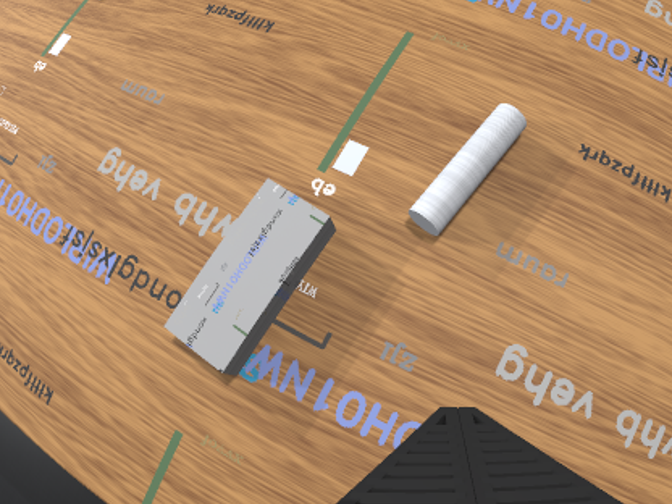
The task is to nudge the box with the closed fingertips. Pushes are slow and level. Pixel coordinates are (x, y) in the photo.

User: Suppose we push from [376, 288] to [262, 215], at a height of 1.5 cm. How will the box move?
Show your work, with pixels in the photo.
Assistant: In the photo, it goes mostly left.
The center of mass is at [250, 277].
The push's line passes above the center of mass.
Pushing left, above the center of mass, turns it counterclockwise.
Answer: It slides, and turns counterclockwise by about 40° (seen from above).
